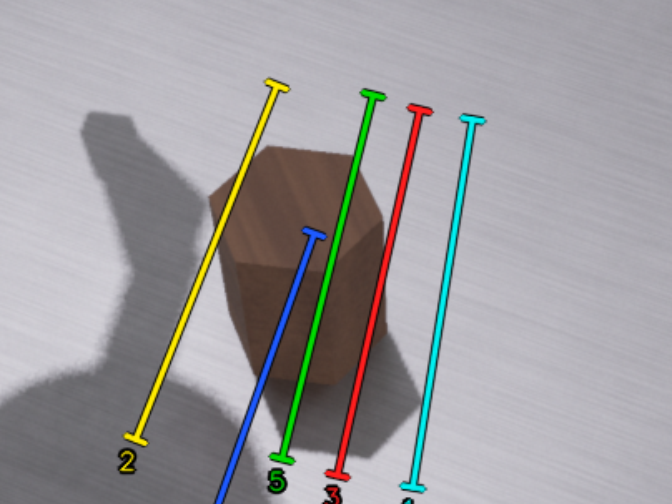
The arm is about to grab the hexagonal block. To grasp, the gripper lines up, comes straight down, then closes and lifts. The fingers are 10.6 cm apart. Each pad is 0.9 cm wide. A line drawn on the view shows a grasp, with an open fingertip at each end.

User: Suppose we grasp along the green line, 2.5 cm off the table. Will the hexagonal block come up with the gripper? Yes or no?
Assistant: Yes
